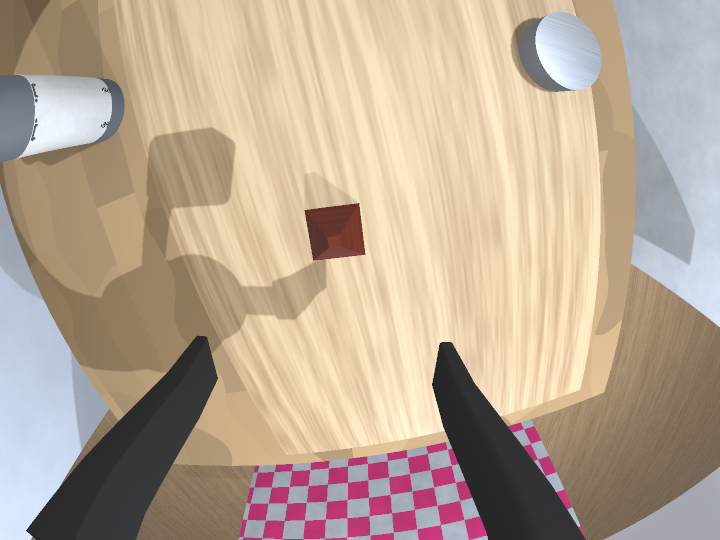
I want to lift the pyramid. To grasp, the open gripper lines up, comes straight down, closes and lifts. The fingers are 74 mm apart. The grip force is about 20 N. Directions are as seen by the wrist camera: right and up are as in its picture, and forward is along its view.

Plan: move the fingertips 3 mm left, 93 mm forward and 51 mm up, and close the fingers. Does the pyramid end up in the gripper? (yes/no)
no

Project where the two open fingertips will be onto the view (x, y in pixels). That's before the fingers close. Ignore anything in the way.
(271, 233) and (396, 235)

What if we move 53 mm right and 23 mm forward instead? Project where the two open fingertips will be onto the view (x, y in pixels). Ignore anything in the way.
(370, 348) and (543, 342)

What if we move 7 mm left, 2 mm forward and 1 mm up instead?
(197, 352) and (414, 360)
